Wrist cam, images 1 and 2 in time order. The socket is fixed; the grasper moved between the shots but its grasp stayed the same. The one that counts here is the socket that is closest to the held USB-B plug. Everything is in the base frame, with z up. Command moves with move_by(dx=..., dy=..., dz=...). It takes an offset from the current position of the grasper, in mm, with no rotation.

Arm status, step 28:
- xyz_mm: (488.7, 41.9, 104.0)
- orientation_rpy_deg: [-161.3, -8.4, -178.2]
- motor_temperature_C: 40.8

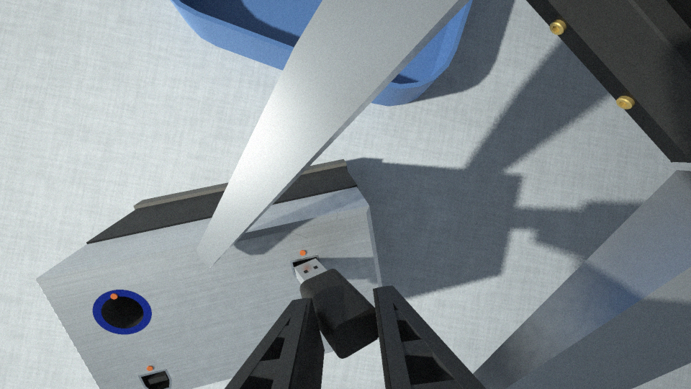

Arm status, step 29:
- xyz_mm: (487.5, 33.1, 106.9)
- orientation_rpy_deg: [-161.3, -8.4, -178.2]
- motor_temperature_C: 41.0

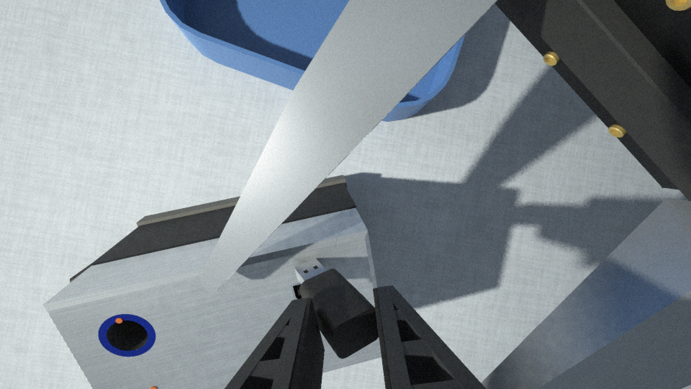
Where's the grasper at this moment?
(487.5, 33.1, 106.9)

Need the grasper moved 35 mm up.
move_by(dx=0.0, dy=0.0, dz=35.0)

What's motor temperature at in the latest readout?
41.0 C

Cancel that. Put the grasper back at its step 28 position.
move_by(dx=1.2, dy=8.8, dz=-2.9)
